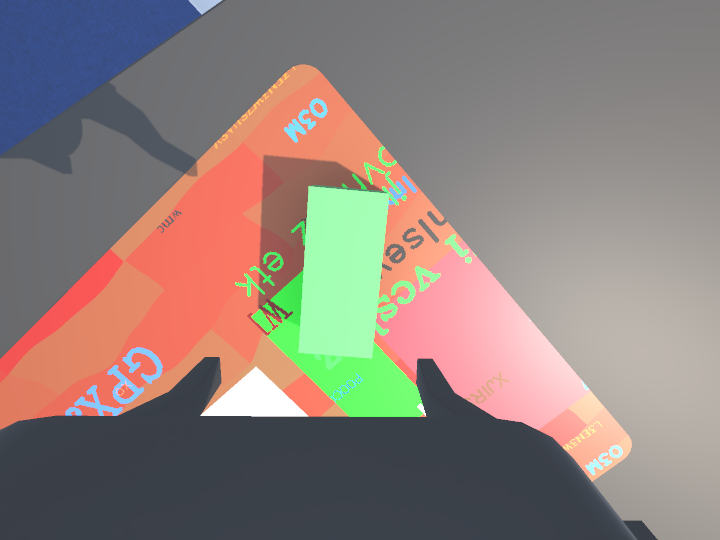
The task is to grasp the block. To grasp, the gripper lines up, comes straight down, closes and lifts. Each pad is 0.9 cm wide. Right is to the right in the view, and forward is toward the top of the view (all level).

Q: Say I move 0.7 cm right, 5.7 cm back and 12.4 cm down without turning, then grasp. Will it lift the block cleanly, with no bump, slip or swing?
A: No
